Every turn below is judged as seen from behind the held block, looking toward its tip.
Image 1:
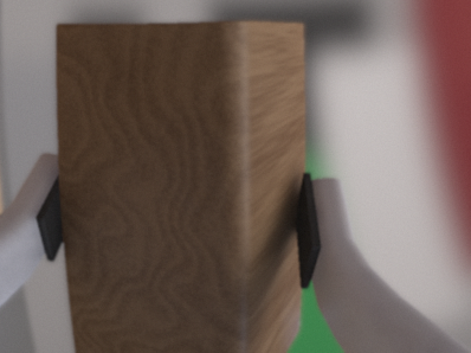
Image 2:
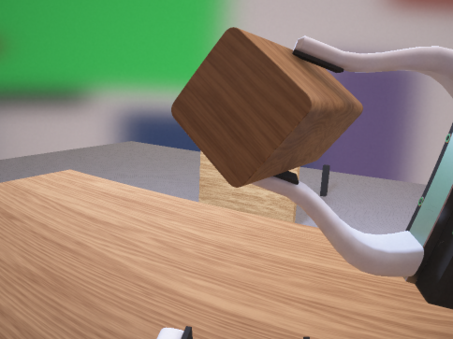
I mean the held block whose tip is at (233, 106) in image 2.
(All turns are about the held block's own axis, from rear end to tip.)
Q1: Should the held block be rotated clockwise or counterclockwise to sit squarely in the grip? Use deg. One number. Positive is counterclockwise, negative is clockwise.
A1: -22
